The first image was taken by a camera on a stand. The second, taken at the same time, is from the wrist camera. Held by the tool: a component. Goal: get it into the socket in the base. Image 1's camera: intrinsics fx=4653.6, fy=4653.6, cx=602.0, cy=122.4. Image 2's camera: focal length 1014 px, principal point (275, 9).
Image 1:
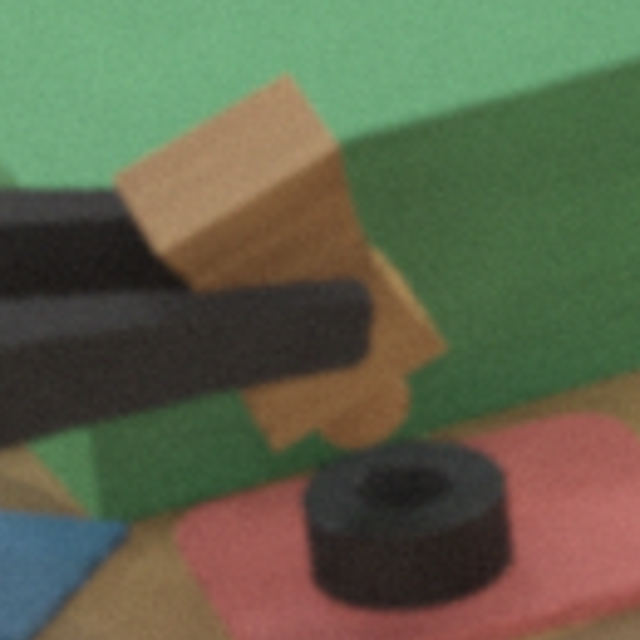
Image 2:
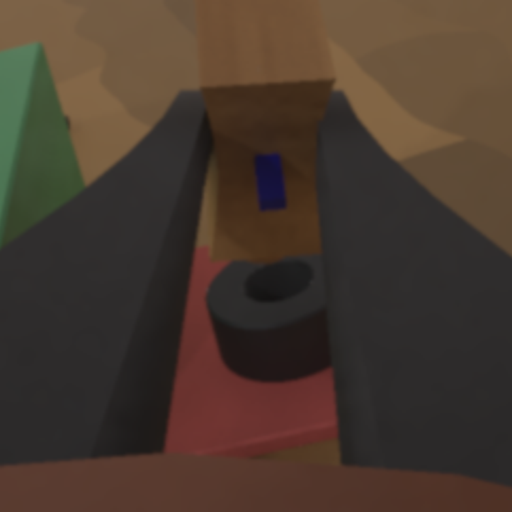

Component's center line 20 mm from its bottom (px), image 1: (299, 295)
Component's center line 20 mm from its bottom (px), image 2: (261, 144)
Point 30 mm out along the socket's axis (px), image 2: (235, 109)

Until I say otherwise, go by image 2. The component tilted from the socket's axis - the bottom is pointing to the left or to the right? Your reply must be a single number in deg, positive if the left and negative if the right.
9

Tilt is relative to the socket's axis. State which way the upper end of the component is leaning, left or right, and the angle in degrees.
Right, 9 degrees

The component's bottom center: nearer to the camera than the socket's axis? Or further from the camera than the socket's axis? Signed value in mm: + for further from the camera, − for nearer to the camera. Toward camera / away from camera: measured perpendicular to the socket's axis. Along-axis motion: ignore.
-3.1

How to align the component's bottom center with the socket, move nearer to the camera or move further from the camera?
Further
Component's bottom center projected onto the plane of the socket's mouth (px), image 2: (276, 291)
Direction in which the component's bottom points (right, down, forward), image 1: [0.35, 0.71, 0.62]
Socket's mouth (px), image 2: (278, 280)
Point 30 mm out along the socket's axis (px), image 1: (375, 249)
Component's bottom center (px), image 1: (367, 415)

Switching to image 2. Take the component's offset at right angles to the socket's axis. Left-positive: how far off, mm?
0.7 mm
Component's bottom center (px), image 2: (262, 237)

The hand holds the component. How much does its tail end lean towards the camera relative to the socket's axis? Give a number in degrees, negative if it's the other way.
22

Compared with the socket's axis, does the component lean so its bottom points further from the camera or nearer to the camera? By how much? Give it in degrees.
22° further
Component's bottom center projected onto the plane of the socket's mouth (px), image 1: (376, 490)
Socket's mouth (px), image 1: (403, 485)
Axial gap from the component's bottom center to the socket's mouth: 9.7 mm

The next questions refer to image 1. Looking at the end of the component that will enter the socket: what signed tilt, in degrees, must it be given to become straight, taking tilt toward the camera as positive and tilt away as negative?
16°

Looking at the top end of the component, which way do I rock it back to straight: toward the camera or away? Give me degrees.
Away from the camera, 16°
